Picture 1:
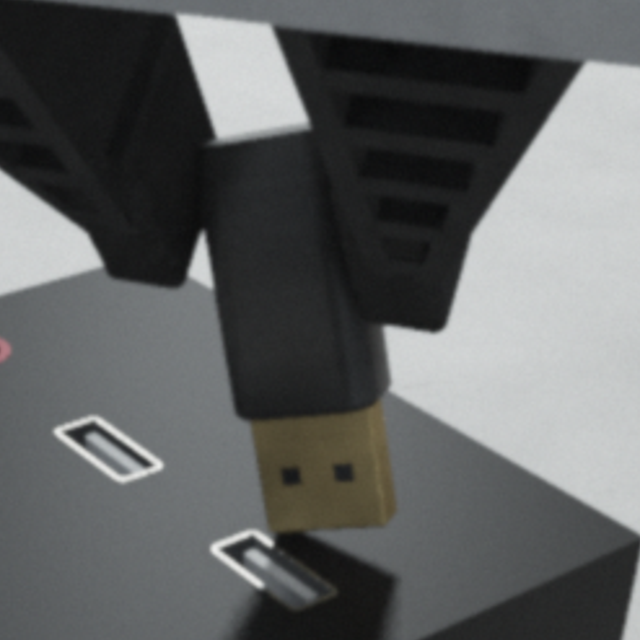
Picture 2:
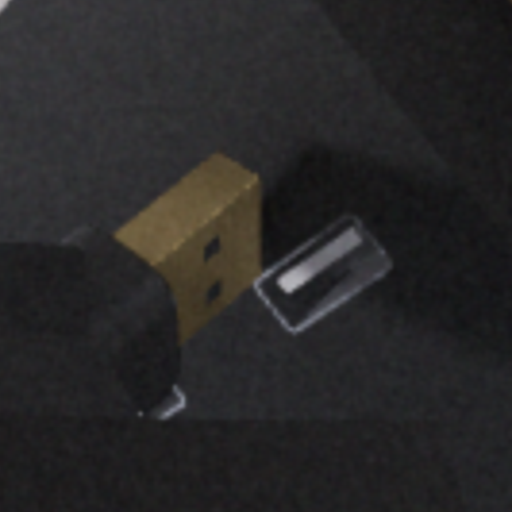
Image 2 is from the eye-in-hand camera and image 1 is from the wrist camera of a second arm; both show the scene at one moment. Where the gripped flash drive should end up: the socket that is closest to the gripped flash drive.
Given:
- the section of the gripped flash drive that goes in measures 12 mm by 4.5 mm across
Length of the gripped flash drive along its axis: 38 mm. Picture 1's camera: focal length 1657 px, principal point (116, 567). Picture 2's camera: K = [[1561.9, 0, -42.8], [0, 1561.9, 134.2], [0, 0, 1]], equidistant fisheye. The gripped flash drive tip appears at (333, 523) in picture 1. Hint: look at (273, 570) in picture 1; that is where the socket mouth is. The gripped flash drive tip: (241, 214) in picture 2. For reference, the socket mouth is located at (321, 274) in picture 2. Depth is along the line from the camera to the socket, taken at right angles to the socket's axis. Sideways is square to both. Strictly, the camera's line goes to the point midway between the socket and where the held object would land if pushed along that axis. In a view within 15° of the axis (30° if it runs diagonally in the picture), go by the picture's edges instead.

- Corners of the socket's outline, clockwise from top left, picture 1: (213, 548), (253, 533), (335, 592), (294, 609)
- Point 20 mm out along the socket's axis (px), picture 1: (285, 384)
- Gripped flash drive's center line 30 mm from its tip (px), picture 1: (284, 215)
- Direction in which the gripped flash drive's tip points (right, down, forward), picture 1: [0.19, 0.94, 0.30]
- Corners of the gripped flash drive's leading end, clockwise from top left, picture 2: (218, 148), (261, 176), (262, 276), (222, 248)
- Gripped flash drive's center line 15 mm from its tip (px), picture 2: (106, 326)
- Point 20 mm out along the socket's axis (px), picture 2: (189, 406)
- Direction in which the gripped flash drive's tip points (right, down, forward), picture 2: [0.75, -0.54, 0.38]
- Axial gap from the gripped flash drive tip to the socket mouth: 2.1 mm
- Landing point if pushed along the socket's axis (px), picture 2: (254, 202)
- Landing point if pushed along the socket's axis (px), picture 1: (331, 541)
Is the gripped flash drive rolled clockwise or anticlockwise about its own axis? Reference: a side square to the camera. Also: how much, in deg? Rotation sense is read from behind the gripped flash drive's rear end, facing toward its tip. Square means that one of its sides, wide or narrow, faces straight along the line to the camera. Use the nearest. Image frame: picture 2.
Anticlockwise, 31°
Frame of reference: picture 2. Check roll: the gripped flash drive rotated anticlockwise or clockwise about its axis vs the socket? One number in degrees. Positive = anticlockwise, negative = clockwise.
33
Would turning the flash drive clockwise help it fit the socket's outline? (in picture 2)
Yes.
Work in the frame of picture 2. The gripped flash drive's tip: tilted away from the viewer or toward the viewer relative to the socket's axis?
Toward
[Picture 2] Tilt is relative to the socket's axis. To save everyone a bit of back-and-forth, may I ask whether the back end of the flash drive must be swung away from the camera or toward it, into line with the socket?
Toward
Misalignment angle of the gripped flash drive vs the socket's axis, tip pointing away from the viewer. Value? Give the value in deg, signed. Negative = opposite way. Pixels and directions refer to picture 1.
-15
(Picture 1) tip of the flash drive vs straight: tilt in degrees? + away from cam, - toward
-15°
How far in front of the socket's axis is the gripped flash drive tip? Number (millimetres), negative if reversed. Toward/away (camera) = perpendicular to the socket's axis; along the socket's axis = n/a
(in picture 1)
-5.8
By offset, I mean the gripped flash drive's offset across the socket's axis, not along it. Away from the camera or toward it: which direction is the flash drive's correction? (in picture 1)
Toward the camera.
